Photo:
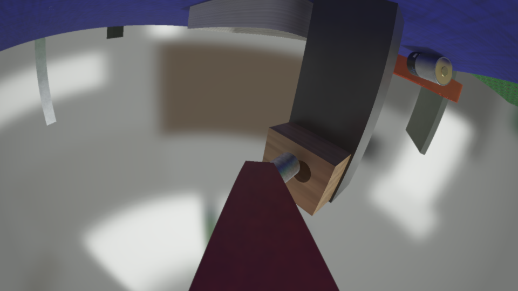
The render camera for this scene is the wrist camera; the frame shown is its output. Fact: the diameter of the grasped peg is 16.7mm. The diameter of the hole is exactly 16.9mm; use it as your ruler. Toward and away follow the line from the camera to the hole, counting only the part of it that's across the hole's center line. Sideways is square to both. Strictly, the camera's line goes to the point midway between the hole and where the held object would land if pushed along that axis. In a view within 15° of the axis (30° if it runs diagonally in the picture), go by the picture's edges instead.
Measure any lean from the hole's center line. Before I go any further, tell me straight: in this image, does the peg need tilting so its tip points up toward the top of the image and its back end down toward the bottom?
No

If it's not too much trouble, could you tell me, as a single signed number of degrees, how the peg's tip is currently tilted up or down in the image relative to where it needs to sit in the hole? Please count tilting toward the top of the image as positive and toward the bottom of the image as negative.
+7°

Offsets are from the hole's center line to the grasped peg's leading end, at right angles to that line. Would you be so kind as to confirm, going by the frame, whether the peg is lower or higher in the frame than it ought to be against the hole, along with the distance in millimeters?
Higher, 8.8 mm

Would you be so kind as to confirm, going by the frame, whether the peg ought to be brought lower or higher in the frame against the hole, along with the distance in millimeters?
Lower, 8.8 mm
